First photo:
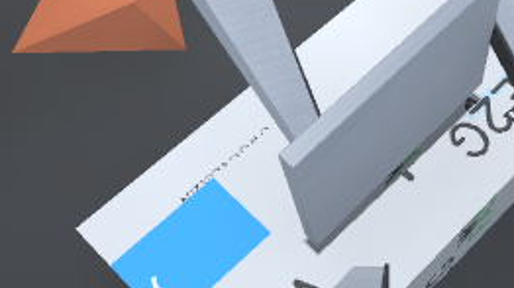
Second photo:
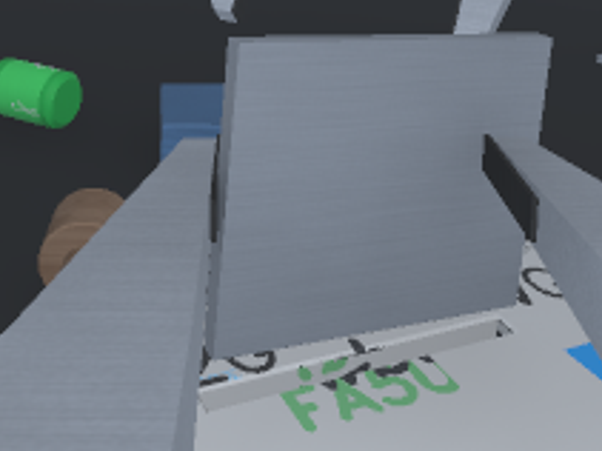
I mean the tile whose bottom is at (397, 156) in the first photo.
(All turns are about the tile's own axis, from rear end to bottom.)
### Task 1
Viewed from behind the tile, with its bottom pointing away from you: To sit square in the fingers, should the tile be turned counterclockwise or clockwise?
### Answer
clockwise
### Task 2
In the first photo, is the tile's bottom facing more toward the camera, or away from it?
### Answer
away
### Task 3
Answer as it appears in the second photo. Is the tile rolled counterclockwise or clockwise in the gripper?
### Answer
counterclockwise
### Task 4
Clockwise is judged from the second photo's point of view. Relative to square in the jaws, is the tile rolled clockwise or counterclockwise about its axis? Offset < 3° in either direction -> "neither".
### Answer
counterclockwise
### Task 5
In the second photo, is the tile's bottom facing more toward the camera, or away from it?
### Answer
away
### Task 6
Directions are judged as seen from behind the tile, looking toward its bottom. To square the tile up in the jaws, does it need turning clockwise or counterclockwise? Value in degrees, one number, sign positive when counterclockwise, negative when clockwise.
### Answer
-25
